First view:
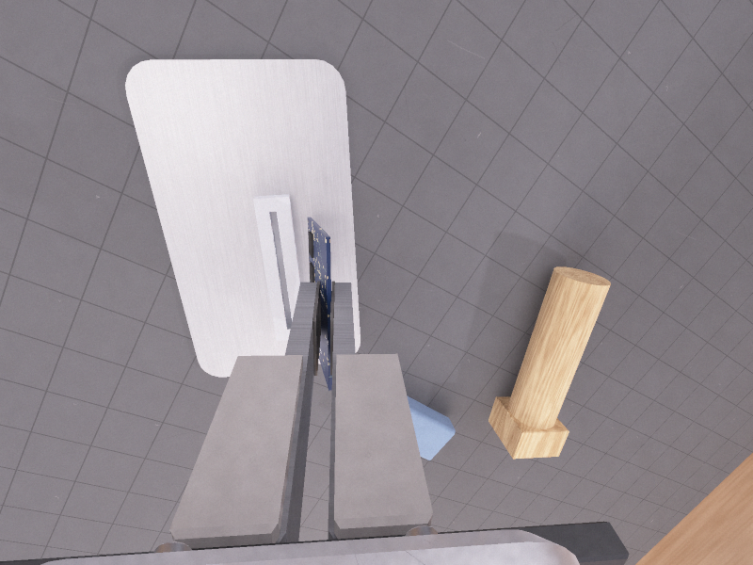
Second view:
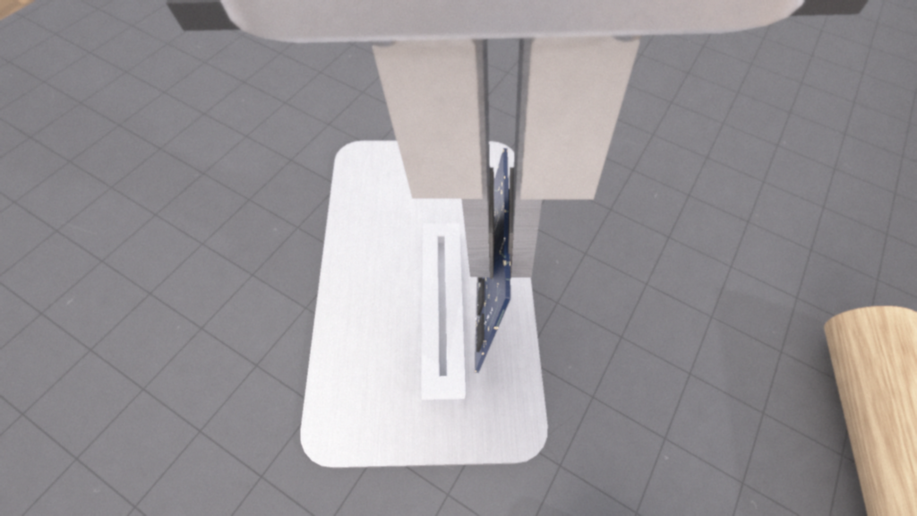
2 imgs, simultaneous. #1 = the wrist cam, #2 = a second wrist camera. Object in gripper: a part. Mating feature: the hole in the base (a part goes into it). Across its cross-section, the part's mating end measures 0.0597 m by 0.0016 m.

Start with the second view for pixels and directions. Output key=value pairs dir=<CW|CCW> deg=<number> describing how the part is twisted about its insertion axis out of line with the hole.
dir=CW deg=4.4
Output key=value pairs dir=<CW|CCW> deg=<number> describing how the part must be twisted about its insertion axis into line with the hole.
dir=CCW deg=4.4
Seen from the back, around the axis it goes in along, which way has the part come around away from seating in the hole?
Clockwise
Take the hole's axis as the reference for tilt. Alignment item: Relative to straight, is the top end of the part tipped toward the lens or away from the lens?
The top end is tipped 4.8° away from the lens.
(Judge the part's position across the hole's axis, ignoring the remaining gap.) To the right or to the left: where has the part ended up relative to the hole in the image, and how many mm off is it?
To the right, 13.8 mm
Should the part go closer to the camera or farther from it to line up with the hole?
Farther
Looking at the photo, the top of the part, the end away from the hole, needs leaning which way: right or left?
left
